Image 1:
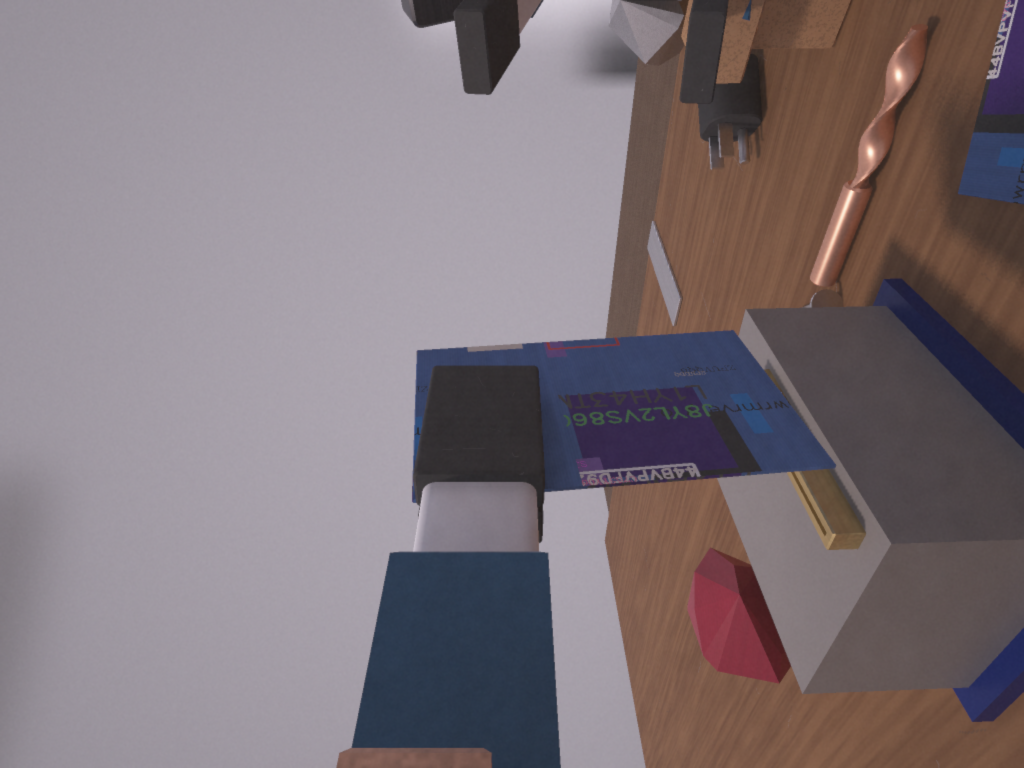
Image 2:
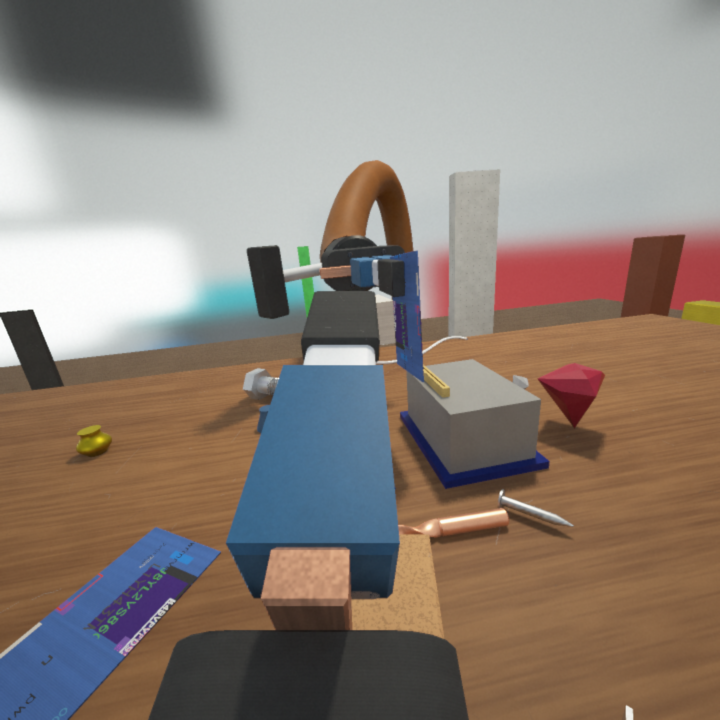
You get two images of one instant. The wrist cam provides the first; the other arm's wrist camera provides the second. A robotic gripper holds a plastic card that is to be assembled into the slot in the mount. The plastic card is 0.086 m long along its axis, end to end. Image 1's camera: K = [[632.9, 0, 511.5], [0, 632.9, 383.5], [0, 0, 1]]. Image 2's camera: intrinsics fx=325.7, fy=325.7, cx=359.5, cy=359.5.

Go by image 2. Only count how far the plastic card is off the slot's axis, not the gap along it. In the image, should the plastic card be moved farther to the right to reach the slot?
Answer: Yes
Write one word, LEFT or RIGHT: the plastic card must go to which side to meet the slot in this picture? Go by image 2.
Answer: RIGHT
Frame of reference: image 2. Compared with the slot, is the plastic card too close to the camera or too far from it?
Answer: Too close
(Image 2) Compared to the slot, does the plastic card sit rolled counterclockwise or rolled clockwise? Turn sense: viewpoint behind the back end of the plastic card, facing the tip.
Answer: Counterclockwise
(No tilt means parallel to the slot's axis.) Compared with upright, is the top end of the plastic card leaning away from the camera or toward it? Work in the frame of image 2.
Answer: away
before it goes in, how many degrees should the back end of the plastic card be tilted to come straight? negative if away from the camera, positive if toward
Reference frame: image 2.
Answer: +4°
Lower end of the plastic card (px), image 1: x=777, y=389
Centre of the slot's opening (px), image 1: x=779, y=448
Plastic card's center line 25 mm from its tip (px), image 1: x=675, y=396
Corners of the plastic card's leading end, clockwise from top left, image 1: x=736, y=332, x=833, y=460, x=832, y=463, x=735, y=335
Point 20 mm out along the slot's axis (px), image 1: x=701, y=450
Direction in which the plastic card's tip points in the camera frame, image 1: [0.99, -0.07, 0.08]
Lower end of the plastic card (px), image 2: x=409, y=372
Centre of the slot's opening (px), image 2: x=430, y=373
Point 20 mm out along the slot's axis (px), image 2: x=429, y=349
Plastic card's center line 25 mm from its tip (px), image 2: x=407, y=340
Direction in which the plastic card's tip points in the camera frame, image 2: [0.09, 0.96, 0.25]
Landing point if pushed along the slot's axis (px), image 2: x=409, y=377
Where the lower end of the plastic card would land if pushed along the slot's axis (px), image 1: x=796, y=388
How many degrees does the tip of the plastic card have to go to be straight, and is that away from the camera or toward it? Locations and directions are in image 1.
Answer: 3°, toward the camera
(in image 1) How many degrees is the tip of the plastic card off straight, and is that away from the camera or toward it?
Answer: 3°, away from the camera
